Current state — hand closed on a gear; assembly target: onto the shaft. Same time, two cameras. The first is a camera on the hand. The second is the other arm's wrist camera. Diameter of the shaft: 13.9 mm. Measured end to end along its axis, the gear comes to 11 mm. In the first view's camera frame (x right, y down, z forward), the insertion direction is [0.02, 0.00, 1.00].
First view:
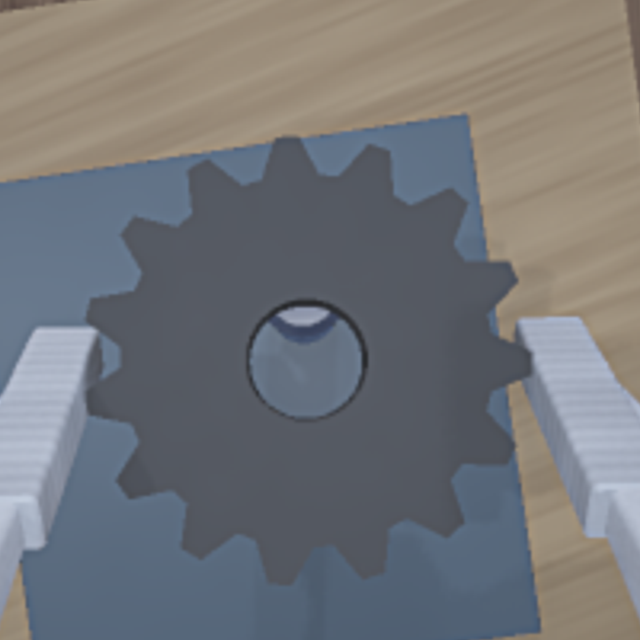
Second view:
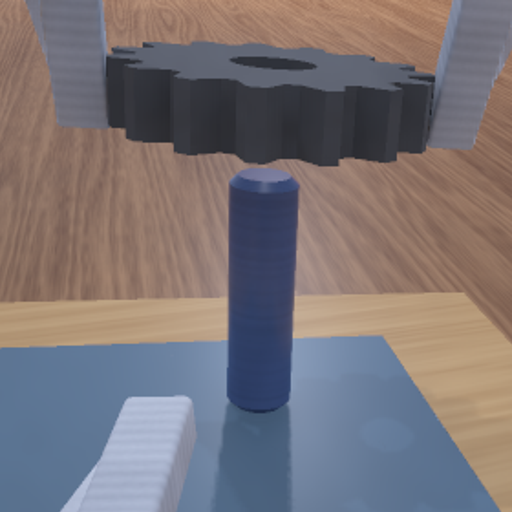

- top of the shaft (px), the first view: (302, 290)
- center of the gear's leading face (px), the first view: (306, 362)
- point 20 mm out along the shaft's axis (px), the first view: (301, 278)
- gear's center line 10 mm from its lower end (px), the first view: (306, 360)
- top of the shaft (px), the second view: (264, 174)
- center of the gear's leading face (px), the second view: (271, 129)
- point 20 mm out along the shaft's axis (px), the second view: (267, 67)
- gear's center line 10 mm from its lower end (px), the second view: (273, 71)
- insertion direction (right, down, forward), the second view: [-0.07, 0.87, 0.49]
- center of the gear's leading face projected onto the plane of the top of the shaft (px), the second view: (269, 189)
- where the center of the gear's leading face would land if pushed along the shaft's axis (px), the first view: (306, 362)
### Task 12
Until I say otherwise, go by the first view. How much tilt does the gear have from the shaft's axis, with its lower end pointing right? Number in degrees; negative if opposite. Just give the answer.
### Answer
-1
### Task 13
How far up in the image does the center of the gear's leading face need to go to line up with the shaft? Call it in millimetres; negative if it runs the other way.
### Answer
10.9
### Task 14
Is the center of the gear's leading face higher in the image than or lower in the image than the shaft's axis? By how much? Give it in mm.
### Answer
lower, 10.9 mm
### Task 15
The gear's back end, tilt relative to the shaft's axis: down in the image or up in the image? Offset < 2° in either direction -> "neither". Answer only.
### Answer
neither
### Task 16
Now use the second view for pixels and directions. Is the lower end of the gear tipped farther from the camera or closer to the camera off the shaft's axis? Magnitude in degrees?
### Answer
closer, 1°
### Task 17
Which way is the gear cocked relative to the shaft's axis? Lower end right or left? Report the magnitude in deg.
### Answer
left, 1°
